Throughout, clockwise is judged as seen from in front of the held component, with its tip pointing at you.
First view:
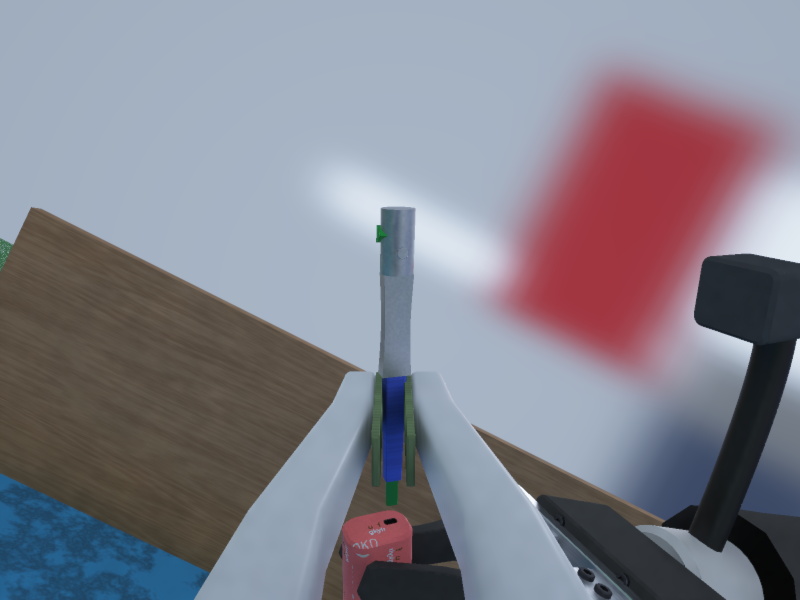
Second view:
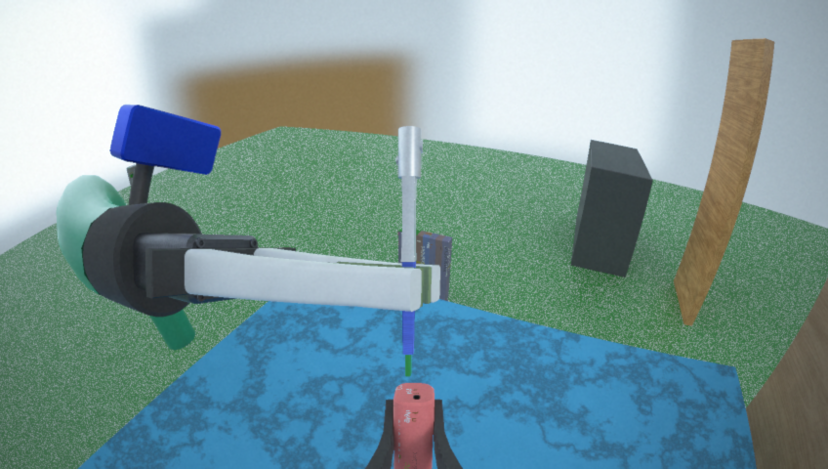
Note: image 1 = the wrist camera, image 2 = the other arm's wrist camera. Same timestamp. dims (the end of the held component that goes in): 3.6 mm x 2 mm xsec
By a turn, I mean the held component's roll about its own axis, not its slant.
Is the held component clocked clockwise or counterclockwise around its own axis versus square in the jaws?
Clockwise
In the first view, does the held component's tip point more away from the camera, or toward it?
Away
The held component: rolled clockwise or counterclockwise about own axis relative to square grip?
Clockwise
